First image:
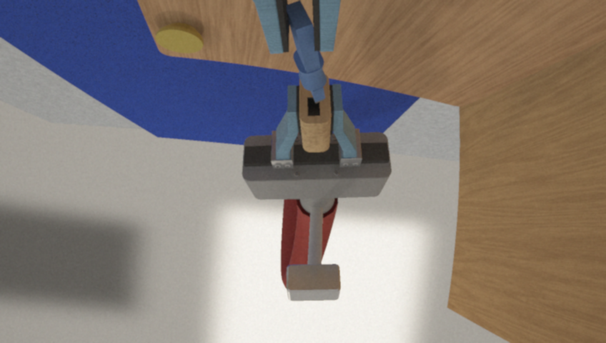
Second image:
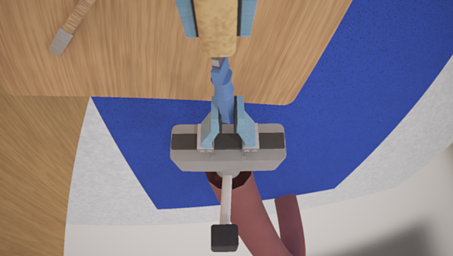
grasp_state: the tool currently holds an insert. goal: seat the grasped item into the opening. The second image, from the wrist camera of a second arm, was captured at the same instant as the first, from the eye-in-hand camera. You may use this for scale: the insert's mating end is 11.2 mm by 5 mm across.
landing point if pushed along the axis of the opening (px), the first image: (316, 106)
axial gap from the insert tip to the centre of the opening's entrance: 12.7 mm
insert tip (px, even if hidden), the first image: (316, 94)
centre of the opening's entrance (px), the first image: (313, 106)
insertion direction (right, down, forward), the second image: [-0.02, -0.37, -0.93]
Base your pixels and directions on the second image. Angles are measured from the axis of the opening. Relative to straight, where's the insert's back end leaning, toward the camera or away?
It's leaning toward the camera.
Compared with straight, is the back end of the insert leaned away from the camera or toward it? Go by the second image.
Toward the camera
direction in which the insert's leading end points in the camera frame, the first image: [0.15, 0.24, 0.96]
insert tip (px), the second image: (217, 53)
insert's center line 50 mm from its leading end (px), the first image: (305, 44)
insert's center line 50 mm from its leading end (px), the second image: (226, 101)
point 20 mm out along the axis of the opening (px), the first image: (312, 87)
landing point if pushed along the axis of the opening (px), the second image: (216, 40)
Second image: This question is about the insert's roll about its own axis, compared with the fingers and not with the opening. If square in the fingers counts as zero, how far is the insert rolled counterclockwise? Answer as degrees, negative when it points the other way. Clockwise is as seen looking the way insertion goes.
19
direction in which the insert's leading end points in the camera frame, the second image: [-0.11, -0.49, -0.86]
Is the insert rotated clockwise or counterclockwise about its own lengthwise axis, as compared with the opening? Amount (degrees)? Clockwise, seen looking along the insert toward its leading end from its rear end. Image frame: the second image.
counterclockwise, 19°
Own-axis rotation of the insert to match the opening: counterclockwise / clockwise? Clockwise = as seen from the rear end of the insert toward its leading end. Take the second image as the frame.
clockwise
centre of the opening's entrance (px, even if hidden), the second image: (220, 40)
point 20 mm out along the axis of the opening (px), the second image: (221, 61)
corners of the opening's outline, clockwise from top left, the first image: (308, 97), (318, 97), (319, 115), (308, 115)
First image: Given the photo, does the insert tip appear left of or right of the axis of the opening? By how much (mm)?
right, 1.9 mm
